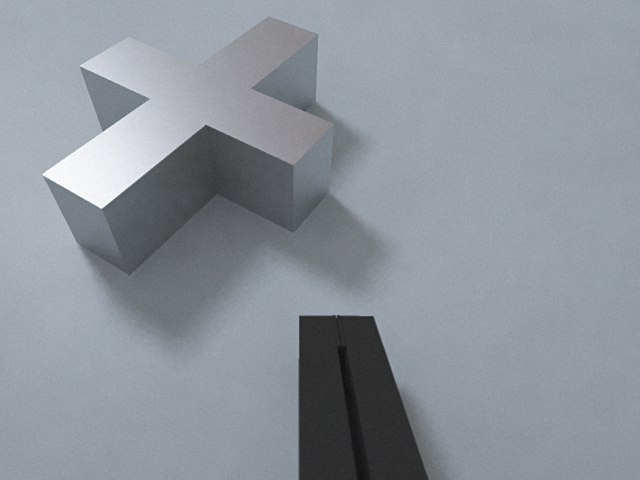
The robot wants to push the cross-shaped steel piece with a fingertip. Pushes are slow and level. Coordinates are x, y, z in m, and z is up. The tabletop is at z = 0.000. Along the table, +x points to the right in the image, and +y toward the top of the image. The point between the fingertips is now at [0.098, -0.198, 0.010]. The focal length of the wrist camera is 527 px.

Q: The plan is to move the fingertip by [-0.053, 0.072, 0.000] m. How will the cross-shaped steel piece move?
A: It slides, and turns clockwise by about 20° (seen from above).

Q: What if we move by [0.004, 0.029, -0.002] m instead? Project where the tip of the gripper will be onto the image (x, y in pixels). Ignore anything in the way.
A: [346, 254]

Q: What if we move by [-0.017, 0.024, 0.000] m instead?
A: [274, 261]

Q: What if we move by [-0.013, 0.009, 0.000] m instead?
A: [286, 307]

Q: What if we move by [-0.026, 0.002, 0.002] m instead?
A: [236, 323]
